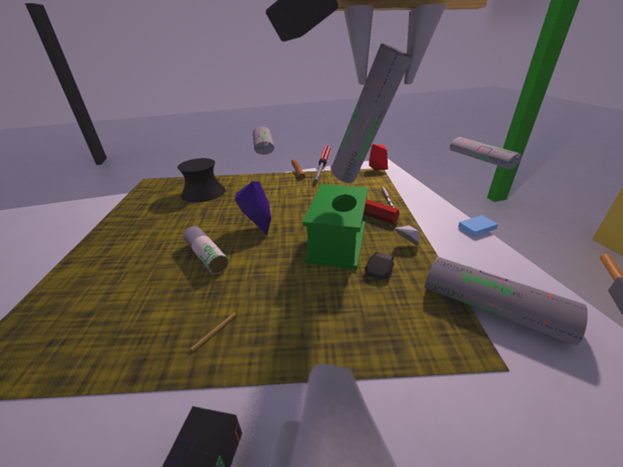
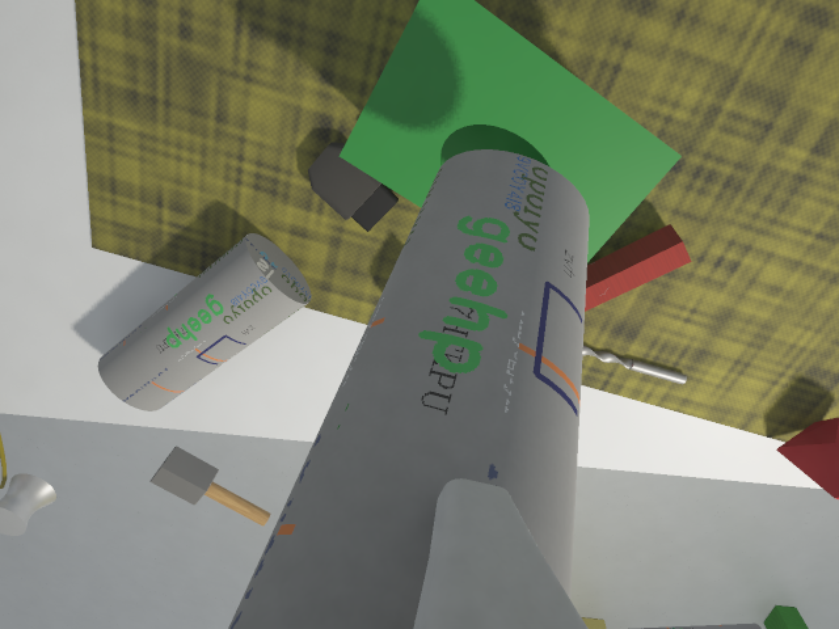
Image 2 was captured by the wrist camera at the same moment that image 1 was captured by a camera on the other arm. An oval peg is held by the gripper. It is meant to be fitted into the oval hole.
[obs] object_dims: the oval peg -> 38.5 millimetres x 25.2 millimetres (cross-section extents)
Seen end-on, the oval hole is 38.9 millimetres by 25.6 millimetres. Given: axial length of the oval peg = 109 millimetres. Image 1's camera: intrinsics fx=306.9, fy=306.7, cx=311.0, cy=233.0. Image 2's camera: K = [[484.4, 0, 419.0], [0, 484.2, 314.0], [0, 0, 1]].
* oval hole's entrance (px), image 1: [344, 202]
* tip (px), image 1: [343, 172]
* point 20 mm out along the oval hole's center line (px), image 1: [344, 185]
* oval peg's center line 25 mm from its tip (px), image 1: [353, 149]
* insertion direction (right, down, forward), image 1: [0.03, 0.83, 0.56]
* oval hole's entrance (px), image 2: [498, 177]
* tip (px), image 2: [511, 203]
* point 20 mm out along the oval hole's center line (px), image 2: [503, 195]
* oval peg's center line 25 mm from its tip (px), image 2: [494, 270]
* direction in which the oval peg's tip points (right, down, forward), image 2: [0.26, -0.71, 0.66]
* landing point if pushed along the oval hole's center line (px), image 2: [501, 171]
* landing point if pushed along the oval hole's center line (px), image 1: [342, 202]
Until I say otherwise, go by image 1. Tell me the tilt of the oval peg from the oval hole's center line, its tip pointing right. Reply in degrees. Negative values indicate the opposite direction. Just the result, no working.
-20
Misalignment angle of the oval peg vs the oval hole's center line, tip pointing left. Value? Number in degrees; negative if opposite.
20
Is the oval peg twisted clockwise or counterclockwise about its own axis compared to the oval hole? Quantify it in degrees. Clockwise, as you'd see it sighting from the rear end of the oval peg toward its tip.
13 deg counterclockwise
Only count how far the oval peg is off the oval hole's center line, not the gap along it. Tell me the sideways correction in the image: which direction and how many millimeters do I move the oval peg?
Right, 2 mm
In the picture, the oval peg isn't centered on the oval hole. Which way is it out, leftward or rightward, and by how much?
Leftward, 2 mm
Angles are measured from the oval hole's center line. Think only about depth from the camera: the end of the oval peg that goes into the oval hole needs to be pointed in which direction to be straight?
Toward the camera
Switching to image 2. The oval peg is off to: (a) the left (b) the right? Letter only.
b
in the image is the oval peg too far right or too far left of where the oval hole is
too far right
